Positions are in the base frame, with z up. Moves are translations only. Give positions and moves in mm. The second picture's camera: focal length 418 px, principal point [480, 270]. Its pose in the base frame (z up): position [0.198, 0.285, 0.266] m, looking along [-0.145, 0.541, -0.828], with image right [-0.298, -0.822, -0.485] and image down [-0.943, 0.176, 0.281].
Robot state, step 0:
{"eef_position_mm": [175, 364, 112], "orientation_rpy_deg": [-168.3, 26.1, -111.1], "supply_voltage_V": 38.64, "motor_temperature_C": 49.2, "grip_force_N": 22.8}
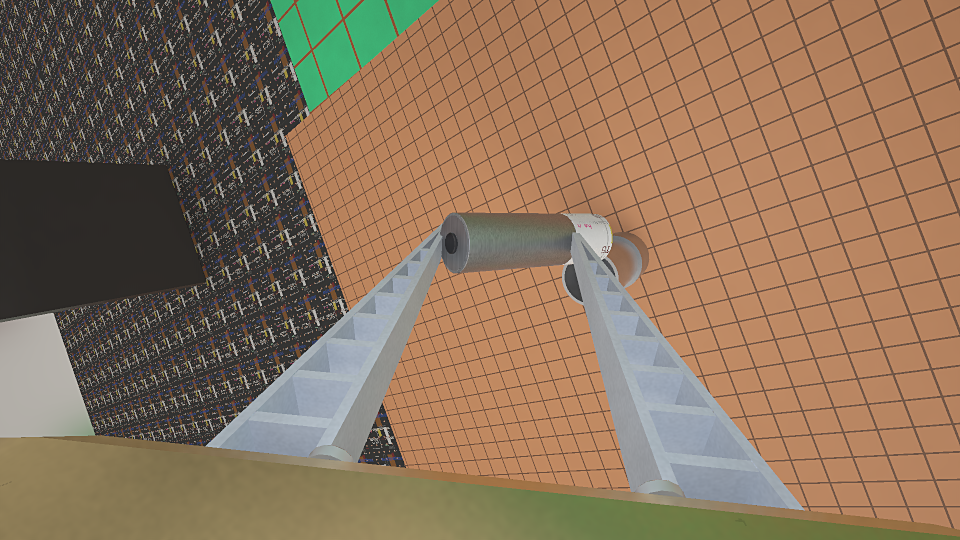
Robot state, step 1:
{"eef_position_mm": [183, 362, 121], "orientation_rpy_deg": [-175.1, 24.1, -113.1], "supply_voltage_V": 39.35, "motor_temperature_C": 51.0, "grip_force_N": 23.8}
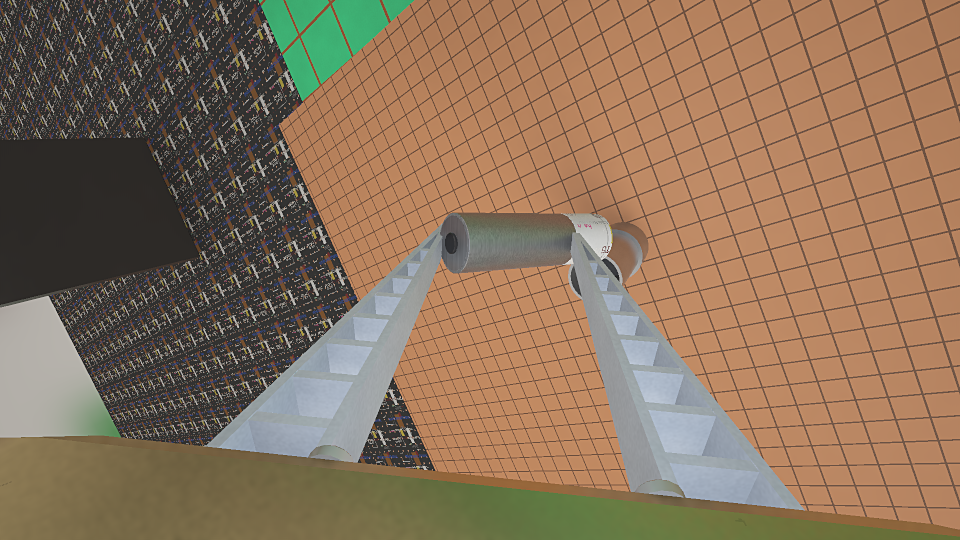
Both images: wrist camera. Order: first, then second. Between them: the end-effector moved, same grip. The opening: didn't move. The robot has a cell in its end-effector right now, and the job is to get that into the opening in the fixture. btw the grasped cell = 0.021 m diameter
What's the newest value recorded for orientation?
[-175.1, 24.1, -113.1]
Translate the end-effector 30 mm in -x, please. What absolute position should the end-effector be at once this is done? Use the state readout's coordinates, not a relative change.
[153, 362, 121]
